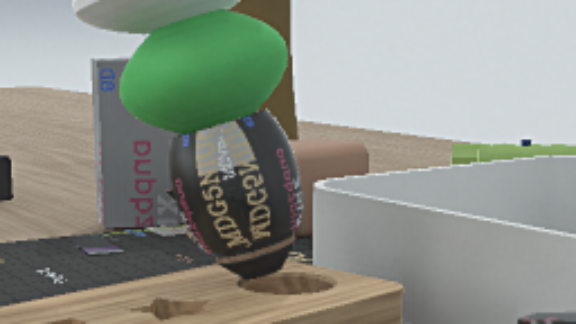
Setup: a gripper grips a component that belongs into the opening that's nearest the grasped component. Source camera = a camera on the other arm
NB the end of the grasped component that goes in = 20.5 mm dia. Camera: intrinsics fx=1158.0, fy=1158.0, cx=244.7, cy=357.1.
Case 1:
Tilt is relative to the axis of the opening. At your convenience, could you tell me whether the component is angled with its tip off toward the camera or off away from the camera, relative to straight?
Toward

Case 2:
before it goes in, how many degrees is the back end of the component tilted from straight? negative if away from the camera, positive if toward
-3°

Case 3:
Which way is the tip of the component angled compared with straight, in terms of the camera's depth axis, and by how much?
Toward the camera, 3°

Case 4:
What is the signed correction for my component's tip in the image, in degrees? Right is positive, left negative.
-16°

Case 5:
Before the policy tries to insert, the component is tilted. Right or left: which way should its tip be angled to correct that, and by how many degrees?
Left, 16 degrees

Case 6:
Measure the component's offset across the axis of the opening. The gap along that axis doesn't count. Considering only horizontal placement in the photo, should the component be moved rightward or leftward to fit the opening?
It should be moved rightward.

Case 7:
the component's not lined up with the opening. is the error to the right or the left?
to the left
